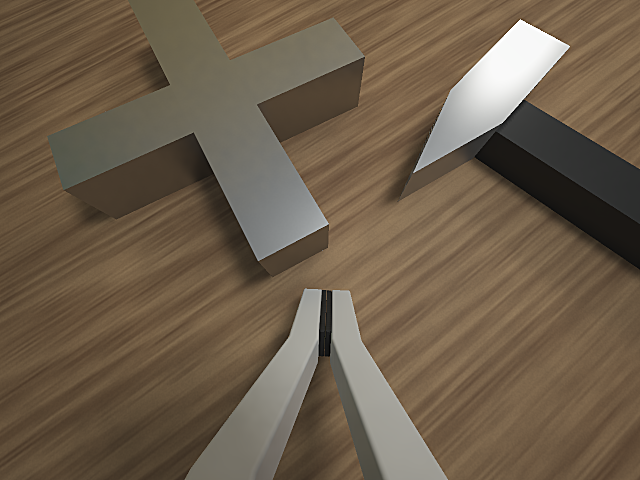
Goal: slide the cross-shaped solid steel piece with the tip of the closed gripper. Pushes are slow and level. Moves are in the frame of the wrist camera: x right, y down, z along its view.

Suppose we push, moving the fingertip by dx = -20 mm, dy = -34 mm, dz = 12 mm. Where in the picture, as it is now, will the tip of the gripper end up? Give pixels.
[281, 220]

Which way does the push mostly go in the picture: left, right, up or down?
up

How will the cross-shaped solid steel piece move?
It slides along with almost no turn.
